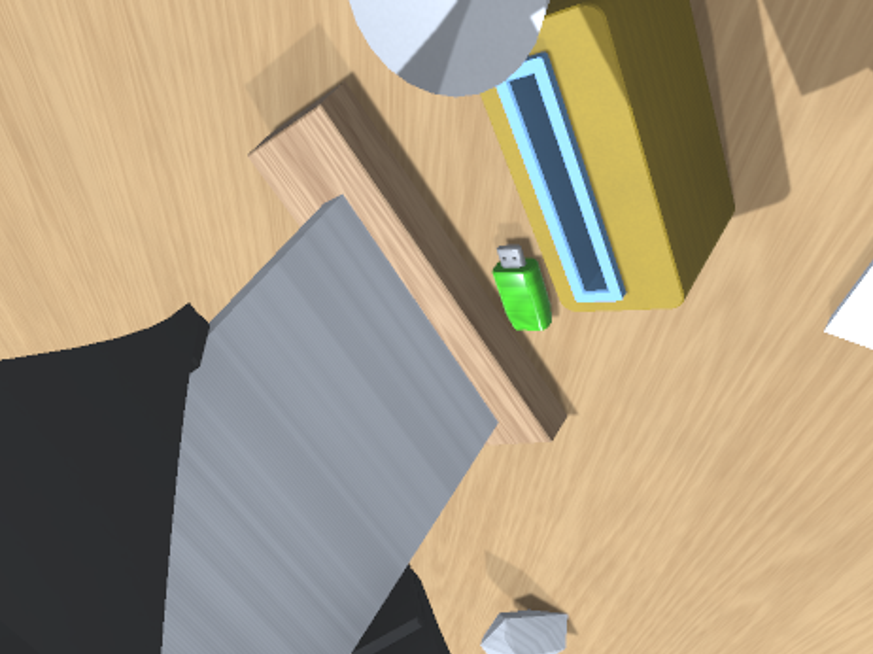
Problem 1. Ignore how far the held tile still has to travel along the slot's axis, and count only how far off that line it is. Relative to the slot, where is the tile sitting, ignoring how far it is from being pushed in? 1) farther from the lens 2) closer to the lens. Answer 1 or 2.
2
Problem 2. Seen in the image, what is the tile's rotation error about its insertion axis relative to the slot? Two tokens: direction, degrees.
anticlockwise 10
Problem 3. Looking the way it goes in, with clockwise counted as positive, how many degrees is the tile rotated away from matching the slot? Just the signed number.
-10
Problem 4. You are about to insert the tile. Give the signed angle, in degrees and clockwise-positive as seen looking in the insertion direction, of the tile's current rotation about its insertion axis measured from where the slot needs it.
-10°
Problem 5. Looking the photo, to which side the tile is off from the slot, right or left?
Left
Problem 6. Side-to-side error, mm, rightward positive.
-8.3 mm
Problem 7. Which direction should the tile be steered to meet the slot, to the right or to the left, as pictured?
It should be steered to the right.
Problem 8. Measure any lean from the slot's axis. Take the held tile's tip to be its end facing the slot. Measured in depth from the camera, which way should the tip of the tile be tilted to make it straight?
Toward the camera
